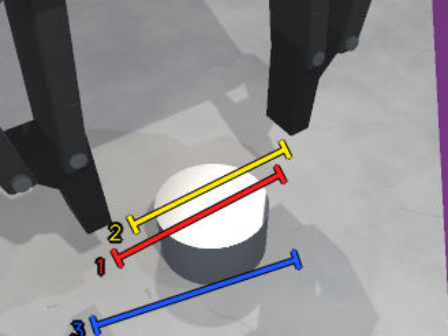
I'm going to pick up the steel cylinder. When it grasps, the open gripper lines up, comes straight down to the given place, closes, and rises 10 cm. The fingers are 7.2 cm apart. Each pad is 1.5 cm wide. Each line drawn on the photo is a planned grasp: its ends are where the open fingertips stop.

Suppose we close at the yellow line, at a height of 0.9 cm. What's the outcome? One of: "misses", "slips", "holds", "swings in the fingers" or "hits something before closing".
slips
